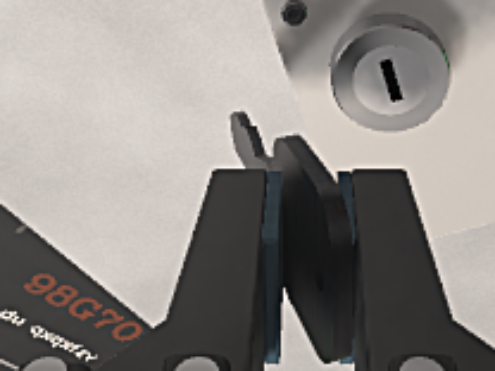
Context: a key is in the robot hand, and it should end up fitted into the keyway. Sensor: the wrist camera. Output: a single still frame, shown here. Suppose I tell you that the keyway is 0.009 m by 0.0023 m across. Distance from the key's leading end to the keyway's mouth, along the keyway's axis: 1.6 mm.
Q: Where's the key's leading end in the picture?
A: [235, 121]
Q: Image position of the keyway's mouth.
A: [391, 80]
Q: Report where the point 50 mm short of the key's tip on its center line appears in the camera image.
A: [331, 278]
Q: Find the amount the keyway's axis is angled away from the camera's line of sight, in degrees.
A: 29°
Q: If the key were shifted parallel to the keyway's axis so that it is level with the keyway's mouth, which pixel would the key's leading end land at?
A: [235, 116]
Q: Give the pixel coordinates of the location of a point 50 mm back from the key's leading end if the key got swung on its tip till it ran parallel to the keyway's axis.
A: [198, 334]
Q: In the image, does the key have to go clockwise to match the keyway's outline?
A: No.
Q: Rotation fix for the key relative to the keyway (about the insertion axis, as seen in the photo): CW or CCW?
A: CCW
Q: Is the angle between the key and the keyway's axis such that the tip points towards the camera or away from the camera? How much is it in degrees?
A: away, 7°
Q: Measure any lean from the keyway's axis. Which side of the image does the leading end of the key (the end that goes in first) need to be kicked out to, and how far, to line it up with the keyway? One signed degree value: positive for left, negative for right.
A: -20°
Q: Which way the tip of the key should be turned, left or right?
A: It should be turned to the right.
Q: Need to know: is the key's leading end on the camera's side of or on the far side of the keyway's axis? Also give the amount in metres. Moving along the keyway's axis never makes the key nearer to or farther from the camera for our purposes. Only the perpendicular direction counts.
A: far side, 0.0074 m
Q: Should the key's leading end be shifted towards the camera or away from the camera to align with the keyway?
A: towards
